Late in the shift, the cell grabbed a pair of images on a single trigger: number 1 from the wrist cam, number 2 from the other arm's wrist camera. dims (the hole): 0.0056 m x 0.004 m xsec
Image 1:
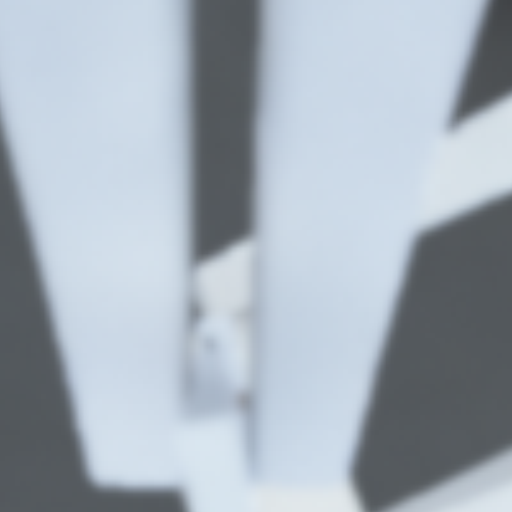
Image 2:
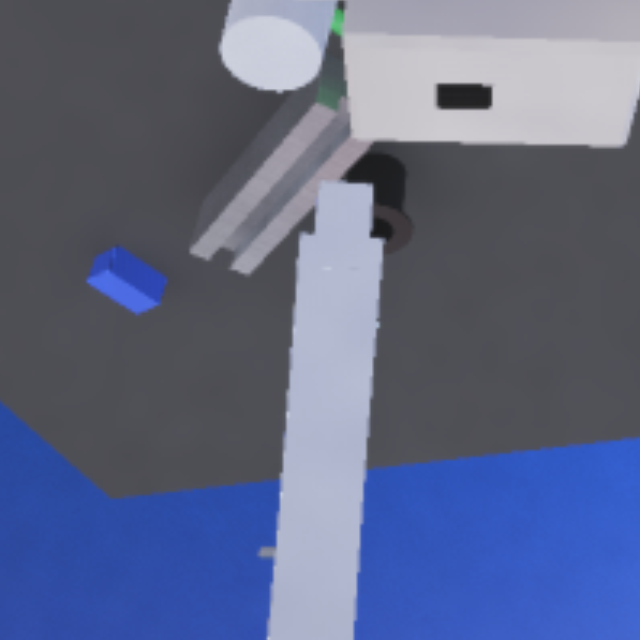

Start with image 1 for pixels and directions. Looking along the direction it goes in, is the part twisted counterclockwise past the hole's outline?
No.

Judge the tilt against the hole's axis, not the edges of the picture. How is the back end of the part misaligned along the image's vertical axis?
Tilted down

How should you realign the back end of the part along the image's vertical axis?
Tilt it up

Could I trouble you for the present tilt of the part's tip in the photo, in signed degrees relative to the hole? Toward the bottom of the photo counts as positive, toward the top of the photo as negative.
-4°

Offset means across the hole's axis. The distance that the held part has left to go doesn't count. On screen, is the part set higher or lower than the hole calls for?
higher

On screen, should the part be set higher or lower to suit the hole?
lower

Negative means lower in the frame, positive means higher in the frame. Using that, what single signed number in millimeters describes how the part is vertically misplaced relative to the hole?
+9.6 mm

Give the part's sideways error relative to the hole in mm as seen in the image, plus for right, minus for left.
-5.6 mm

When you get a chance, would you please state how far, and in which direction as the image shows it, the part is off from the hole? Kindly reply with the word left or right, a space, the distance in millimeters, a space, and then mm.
left 5.6 mm

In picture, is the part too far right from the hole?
No

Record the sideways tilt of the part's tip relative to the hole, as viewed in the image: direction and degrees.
Right, 9°

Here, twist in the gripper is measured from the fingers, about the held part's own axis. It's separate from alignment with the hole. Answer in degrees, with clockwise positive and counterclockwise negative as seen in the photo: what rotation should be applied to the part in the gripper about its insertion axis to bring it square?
+14°

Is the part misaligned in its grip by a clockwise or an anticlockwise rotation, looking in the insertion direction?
Anticlockwise
